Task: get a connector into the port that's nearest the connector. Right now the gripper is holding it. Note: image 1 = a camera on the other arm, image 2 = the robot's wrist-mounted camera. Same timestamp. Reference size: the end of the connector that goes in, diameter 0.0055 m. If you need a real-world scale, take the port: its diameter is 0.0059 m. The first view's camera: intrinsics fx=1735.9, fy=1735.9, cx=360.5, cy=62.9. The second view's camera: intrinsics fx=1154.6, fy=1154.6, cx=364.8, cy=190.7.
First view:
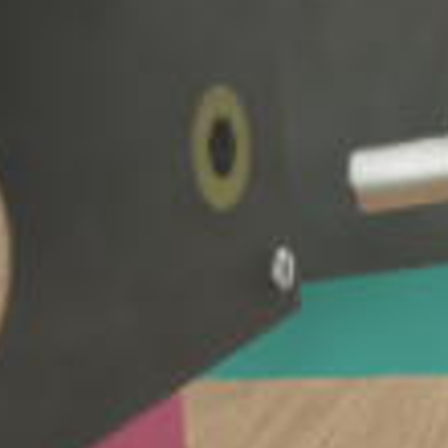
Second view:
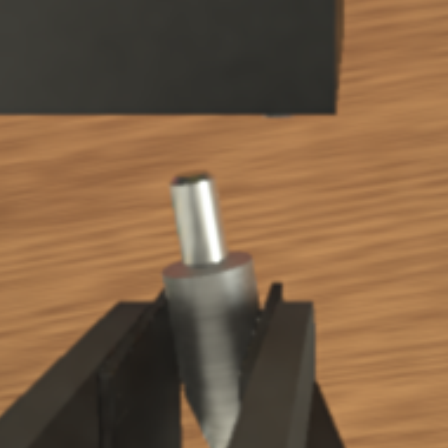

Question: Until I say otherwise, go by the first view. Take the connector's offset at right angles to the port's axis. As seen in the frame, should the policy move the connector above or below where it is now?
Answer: Above
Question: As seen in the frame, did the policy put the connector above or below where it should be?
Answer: Below
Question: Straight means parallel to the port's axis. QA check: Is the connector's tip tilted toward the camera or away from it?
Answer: The tip is tilted 7° toward the camera.
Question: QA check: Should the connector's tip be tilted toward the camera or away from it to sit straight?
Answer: The tip should be tilted 7° away from the camera.
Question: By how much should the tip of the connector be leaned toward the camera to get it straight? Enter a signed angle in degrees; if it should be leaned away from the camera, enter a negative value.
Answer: -7°
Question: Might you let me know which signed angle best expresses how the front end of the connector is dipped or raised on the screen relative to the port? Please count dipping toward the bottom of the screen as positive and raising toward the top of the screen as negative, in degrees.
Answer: +8°
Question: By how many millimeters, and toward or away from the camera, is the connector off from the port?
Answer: 3 mm toward the camera.
